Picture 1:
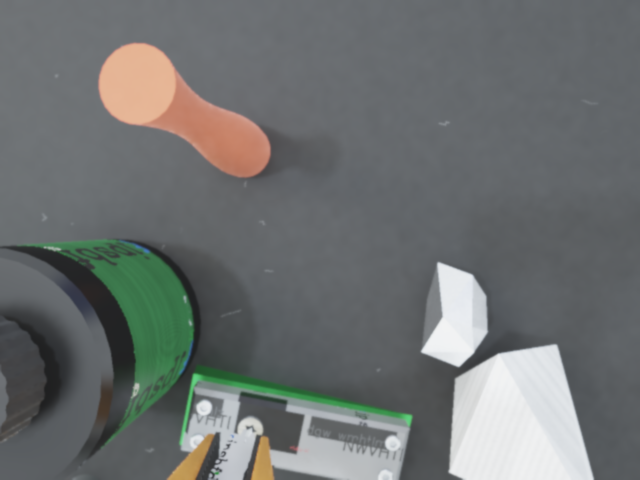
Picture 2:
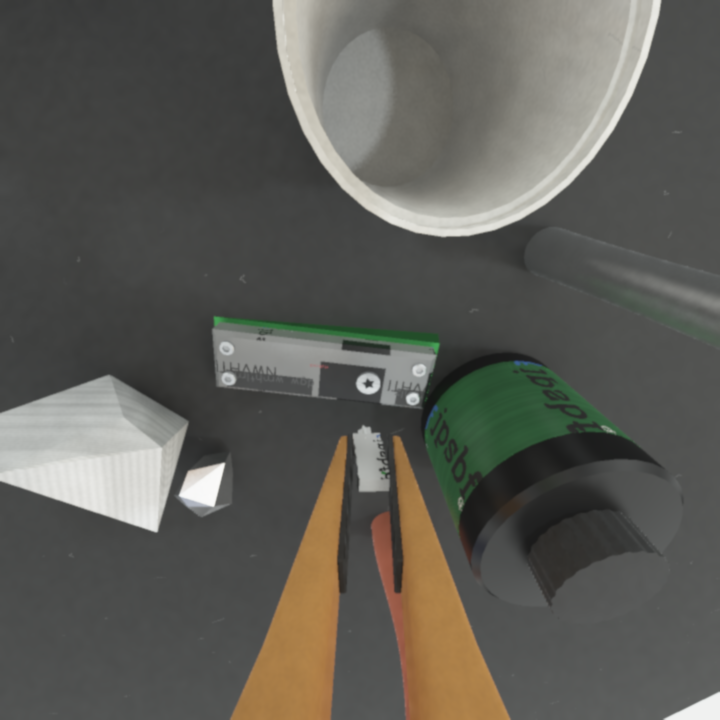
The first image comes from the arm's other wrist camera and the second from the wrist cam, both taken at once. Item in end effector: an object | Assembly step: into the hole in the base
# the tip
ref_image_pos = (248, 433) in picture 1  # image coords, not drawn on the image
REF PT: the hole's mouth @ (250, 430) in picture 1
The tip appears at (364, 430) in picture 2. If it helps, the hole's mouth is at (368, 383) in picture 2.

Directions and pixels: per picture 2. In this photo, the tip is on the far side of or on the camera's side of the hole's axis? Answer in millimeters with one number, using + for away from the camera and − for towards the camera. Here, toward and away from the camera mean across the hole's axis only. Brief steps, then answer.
Picture 2: tip at (364, 430), hole at (368, 383)
Picture 1: tip at (248, 433), hole at (250, 430)
Let g be the gap along the axis, d the offset away from picture 2's camera, and s the offset to the right in picture 2
s ≈ -1.1 mm
In picture 2 it looks 15.1 mm out along the axis: 0.52 g + 0.86 d + 0.01 s = 15.1
In picture 1 it looks 1.0 mm out along the axis: 0.45 g - 0.88 d + 0.16 s = 1.0
Solving: g = 16.9 mm, d = 7.3 mm
So: 7.3

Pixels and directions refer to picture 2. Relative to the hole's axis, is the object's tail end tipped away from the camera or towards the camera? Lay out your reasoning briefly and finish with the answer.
If it were straight, the object would be seen about 38° from end-on
It's seen about 34° from end-on
Its tail end leans 38 - 34 = 4° towards the camera, so its tip points away from the camera
So: towards

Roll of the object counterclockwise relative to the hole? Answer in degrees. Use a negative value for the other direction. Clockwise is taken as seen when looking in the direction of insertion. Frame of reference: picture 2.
3

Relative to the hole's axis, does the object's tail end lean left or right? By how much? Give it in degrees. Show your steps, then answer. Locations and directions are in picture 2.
Tip at (364, 430)
20 mm back along its center line: (371, 471)
If it were straight, that would be at (363, 476)
The difference has a component of 8.5 px right
At about 3.63 px/mm, that's 8.5 / 3.63 = 2.3 mm
Its tail end leans asin(2.3 / 20) = 7° that way, so its tip points left
So: right, 7°

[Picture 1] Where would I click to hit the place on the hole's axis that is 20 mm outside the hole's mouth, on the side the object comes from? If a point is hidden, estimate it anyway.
(241, 461)

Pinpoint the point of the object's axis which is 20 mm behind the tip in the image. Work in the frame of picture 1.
(229, 474)

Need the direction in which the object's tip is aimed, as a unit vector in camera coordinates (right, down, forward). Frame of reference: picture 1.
[0.10, -0.12, 0.99]

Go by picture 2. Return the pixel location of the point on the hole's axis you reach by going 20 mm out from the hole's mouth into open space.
(368, 417)

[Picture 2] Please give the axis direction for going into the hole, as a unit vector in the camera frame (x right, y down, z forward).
[0.00, -0.45, 0.90]

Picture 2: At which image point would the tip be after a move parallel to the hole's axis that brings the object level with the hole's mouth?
(365, 401)

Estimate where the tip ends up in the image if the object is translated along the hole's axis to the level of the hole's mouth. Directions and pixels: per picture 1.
(255, 409)
